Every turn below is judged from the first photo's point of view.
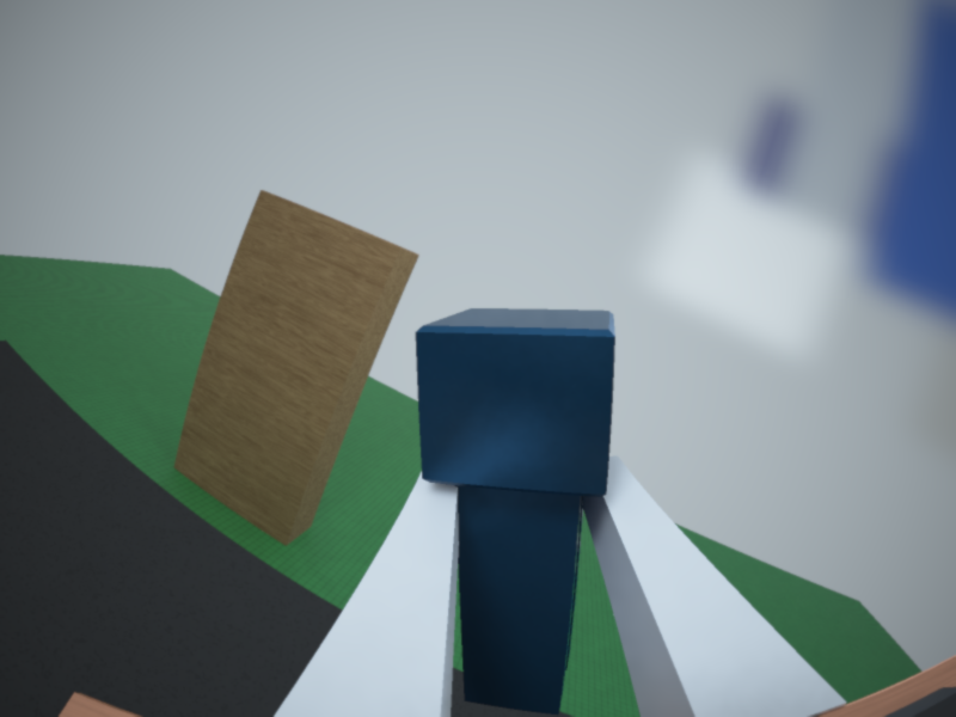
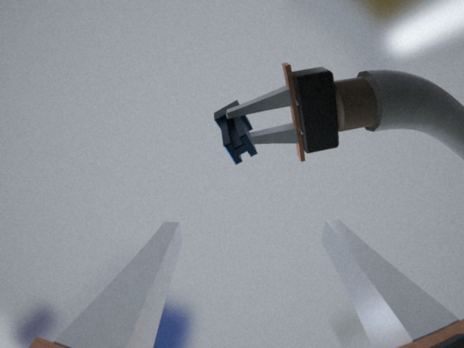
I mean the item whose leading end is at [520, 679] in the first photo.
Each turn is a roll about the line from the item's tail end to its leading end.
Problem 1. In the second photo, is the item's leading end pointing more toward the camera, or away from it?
Toward
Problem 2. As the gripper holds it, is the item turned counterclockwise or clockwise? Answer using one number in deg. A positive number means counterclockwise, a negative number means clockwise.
-15
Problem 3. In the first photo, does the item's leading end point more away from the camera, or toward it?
Away
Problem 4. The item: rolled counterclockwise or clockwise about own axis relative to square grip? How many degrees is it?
15° clockwise
